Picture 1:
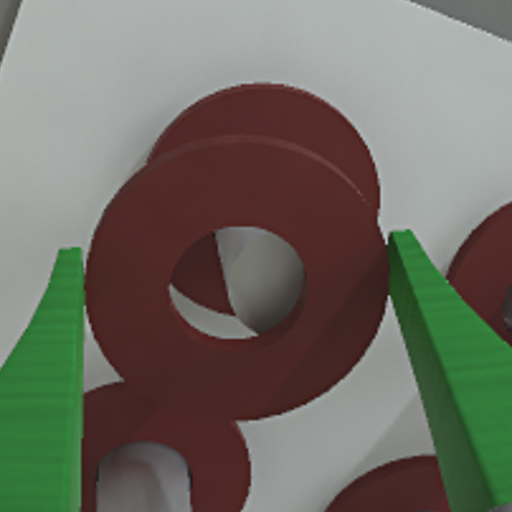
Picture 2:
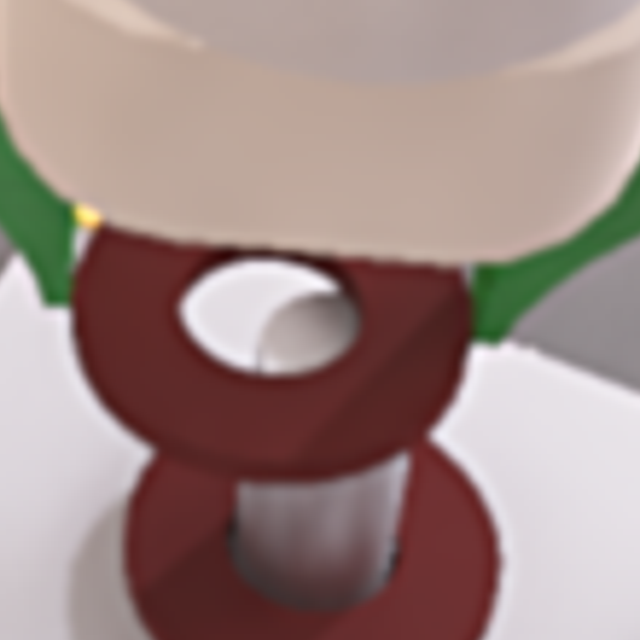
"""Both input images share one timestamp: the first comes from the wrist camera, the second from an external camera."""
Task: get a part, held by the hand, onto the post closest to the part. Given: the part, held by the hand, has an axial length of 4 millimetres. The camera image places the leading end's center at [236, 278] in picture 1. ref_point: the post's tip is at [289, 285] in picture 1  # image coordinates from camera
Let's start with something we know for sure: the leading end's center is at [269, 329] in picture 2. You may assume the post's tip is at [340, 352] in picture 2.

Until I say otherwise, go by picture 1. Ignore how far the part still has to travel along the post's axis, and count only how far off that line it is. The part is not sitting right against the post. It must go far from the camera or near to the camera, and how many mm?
Far from the camera, by 3.7 mm.
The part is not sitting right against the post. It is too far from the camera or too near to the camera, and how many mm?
Too near to the camera, by 3.7 mm.
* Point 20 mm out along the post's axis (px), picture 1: [312, 351]
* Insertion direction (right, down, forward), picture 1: [-0.02, -0.24, 0.97]
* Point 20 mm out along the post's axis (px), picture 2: [360, 222]
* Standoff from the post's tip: 0.7 mm
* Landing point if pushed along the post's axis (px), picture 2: [269, 333]
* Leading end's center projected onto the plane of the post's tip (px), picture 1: [235, 276]
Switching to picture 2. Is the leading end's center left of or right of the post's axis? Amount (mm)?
Left, 7.8 mm
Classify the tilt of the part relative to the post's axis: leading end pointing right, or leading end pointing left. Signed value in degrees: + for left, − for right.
-1.4
